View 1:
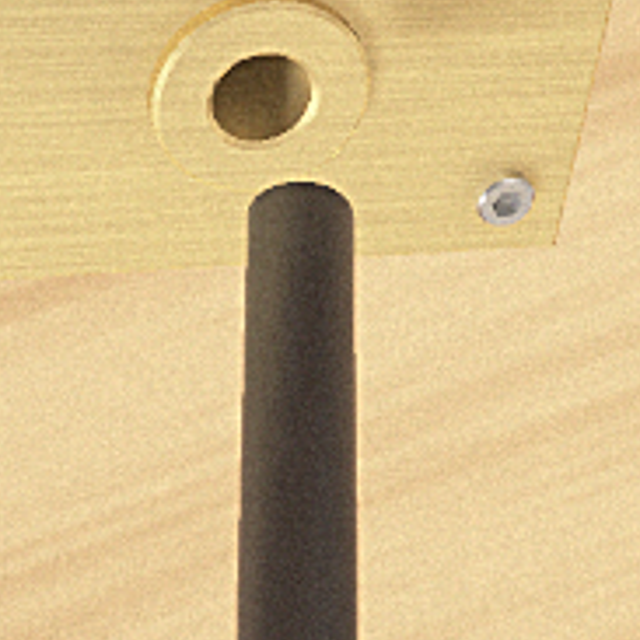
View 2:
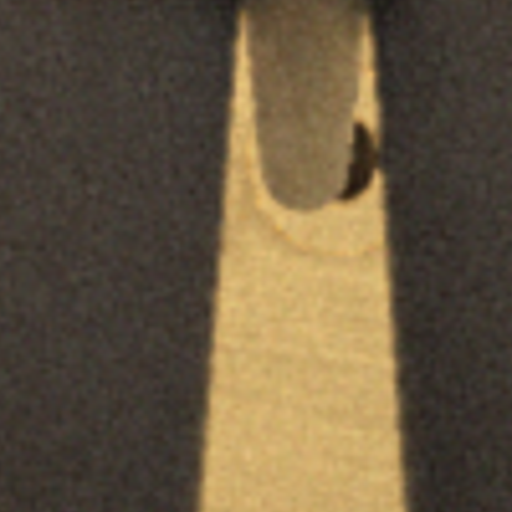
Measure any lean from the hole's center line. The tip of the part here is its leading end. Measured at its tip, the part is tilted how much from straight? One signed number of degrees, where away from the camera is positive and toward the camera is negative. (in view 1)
-7°
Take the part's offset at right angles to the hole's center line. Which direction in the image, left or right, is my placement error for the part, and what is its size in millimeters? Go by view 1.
Left, 0.6 mm
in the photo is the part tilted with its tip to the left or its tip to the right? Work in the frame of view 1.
right
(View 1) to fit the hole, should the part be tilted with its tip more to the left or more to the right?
left
